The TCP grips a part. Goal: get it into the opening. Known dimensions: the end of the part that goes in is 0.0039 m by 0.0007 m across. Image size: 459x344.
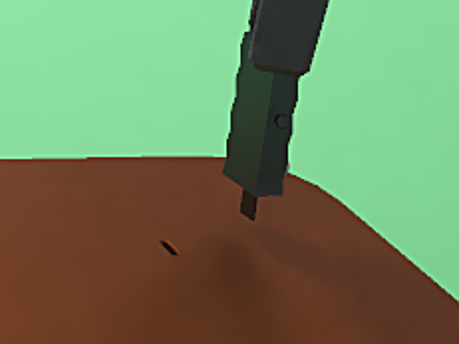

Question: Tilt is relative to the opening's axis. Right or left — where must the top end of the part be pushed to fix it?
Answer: It must be pushed to the right.
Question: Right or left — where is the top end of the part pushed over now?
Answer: It is pushed over to the left.
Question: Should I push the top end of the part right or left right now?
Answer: Right
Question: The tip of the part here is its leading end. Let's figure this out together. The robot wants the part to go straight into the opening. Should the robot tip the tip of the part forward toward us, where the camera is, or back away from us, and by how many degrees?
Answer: Back away from us, 5 degrees.
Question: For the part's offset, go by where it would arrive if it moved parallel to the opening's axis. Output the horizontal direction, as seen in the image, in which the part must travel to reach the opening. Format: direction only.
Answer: left
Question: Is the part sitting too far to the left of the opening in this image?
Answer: No
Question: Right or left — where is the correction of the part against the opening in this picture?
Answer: Left
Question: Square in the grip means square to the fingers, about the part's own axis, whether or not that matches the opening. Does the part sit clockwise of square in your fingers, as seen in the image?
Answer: No
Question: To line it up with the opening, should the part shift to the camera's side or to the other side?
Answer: the camera's side
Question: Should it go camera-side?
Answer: Yes.
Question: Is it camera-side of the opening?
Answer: No.
